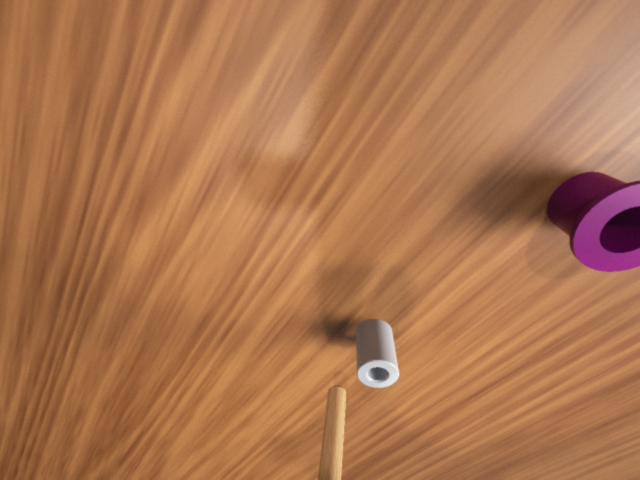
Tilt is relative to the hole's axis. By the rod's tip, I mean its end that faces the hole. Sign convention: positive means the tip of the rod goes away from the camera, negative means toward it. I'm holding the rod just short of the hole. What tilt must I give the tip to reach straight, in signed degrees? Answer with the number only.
3
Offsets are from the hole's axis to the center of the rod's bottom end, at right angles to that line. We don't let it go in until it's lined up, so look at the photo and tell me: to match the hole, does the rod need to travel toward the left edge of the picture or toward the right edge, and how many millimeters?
Toward the right edge, 17.3 mm
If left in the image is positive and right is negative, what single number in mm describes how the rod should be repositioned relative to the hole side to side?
-17.3 mm
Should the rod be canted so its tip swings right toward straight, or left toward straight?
Left
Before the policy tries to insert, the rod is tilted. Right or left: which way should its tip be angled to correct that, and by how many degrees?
Left, 3 degrees
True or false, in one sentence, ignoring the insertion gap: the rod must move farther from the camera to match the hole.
False, it must not move farther from the camera.
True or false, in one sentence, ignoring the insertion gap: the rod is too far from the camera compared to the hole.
True, it is too far from the camera.
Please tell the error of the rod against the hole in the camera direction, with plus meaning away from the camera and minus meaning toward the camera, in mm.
+8.0 mm
